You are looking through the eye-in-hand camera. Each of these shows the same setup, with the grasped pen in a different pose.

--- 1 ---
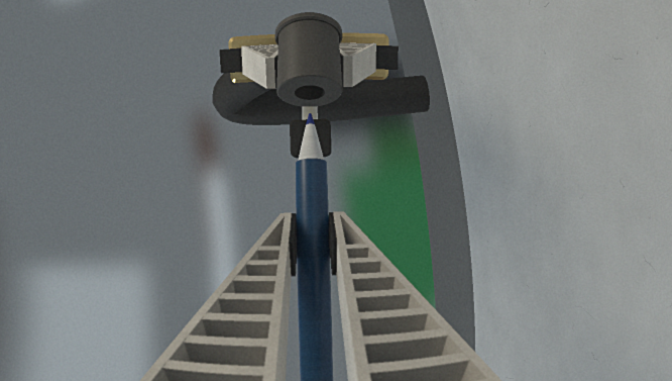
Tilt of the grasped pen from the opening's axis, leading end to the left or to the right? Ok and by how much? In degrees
0 degrees

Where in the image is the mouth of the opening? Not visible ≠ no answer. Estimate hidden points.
(309, 92)

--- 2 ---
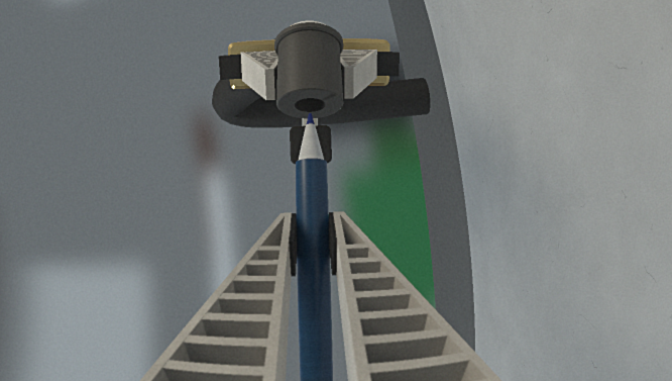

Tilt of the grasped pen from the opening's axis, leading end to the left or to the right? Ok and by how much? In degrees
0 degrees

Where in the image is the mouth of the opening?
(310, 105)

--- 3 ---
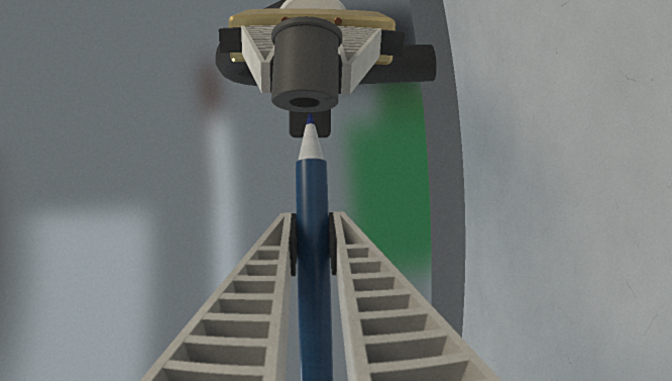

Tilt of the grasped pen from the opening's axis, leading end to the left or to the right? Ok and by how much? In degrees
2 degrees left

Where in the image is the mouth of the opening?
(304, 102)

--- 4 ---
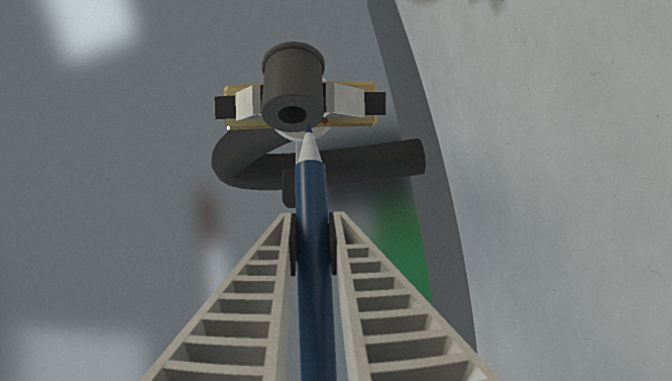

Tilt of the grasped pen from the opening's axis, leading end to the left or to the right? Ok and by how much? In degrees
1 degree left

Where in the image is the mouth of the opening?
(292, 115)

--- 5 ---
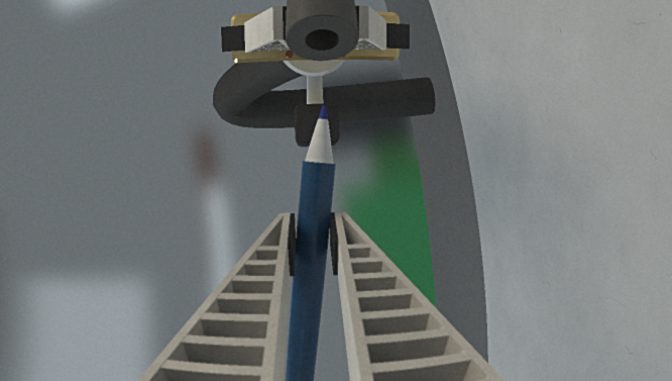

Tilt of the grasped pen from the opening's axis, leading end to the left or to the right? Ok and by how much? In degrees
7 degrees right

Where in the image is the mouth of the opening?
(322, 40)

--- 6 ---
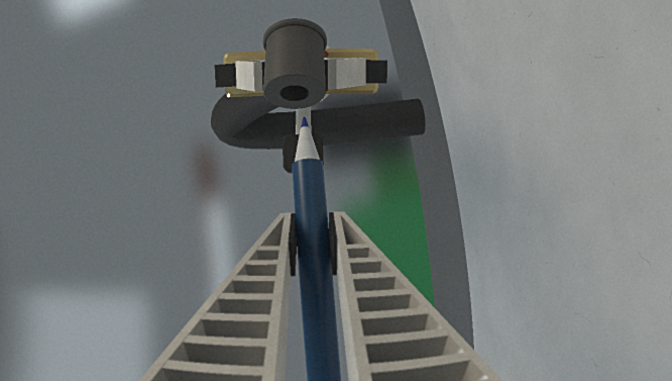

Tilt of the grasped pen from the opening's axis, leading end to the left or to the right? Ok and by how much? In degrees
3 degrees left

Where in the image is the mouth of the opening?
(294, 93)

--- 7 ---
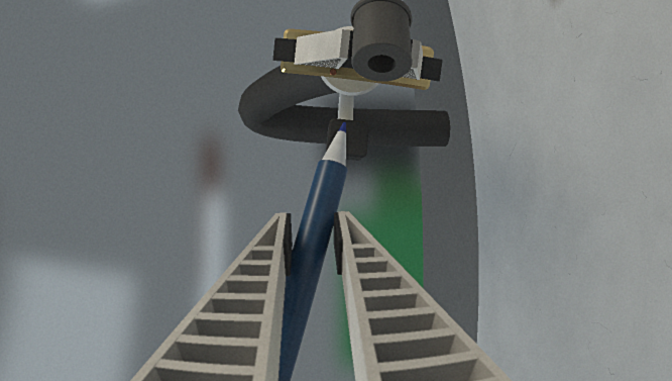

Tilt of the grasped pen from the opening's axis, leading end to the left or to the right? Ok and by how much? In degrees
9 degrees right

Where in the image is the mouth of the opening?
(381, 64)

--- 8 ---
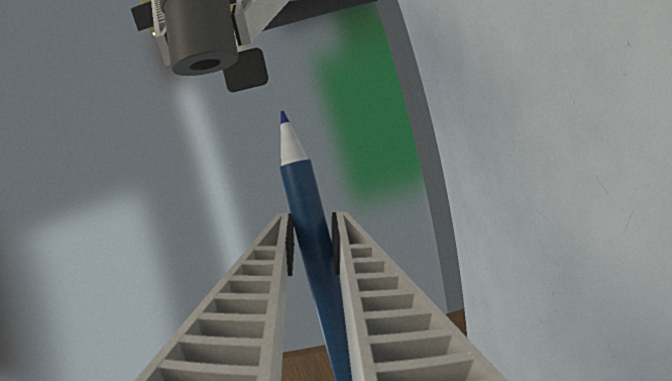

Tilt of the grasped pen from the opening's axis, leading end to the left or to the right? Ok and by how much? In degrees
1 degree left

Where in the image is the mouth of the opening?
(205, 64)
